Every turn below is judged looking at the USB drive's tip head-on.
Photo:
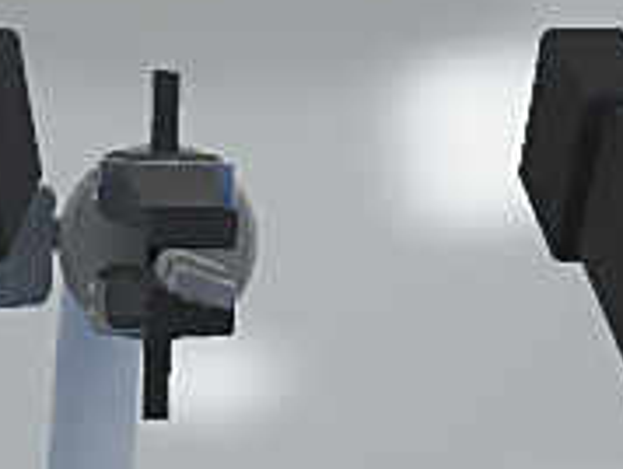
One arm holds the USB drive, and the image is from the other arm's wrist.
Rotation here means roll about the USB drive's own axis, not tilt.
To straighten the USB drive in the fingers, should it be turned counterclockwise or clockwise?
counterclockwise
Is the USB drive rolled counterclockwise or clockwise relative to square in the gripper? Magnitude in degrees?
clockwise, 19 degrees
